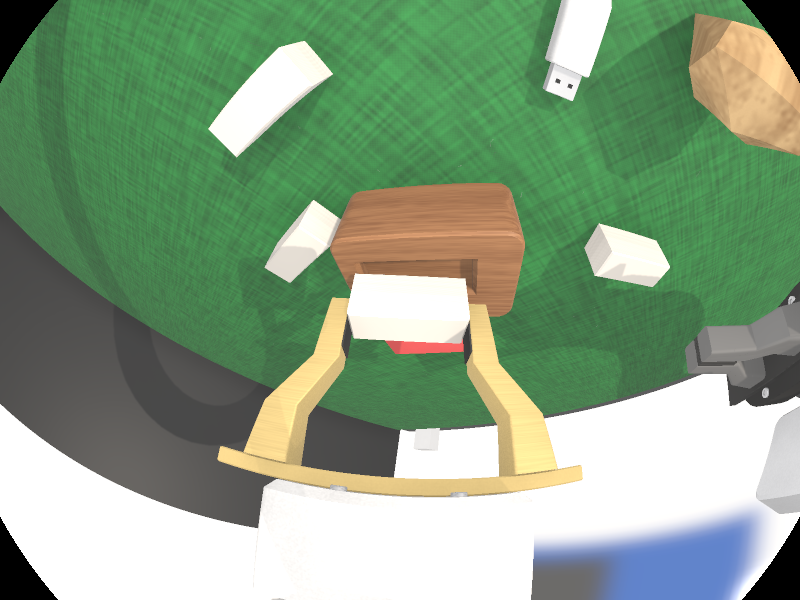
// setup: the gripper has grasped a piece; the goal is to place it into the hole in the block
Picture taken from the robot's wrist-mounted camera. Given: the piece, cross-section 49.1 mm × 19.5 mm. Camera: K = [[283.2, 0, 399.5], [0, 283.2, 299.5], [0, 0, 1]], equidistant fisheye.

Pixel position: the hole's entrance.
(416, 279)

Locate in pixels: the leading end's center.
(409, 288)

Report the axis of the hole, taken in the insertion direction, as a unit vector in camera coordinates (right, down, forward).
[0.13, -0.82, 0.56]

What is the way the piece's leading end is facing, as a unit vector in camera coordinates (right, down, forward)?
[0.06, -0.78, 0.62]

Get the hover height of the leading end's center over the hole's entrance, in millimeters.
2.4 mm

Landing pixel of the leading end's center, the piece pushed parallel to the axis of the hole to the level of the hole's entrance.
(410, 284)

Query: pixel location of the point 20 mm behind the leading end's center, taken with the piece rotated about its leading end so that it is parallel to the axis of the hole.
(404, 325)

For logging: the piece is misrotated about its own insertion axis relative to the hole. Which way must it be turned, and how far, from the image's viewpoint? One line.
counterclockwise 10.6 degrees

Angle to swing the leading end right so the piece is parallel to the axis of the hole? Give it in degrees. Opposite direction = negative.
+3.9

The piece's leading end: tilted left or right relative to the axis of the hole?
Left

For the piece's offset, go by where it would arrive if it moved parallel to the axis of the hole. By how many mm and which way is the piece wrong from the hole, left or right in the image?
2.8 mm left

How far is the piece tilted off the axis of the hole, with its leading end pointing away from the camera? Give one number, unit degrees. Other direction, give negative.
+4.0

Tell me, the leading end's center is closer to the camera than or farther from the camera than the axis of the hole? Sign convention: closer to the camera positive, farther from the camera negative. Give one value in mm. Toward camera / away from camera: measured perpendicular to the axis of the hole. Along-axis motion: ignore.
-4.9
